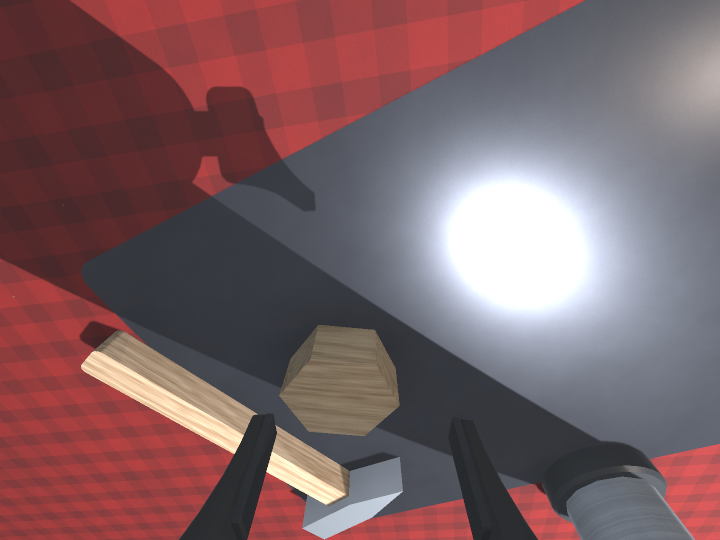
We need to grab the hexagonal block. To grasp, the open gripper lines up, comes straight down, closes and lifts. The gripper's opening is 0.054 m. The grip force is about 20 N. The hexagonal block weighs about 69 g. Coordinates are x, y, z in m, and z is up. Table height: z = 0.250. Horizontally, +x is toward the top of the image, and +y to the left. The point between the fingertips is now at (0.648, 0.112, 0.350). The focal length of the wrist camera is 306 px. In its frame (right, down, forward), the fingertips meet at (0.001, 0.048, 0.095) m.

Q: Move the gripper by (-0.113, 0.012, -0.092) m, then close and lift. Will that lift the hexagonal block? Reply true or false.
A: false

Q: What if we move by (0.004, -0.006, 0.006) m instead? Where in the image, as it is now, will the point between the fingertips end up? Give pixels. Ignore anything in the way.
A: (384, 436)

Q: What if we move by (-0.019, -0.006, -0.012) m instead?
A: (378, 428)

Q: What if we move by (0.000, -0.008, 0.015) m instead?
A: (391, 475)

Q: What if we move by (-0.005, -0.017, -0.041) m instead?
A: (403, 347)

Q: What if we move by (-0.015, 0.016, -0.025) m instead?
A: (324, 391)

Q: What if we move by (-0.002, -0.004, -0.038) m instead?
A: (372, 346)

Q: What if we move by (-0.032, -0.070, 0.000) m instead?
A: (558, 487)

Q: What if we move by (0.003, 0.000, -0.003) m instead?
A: (362, 409)
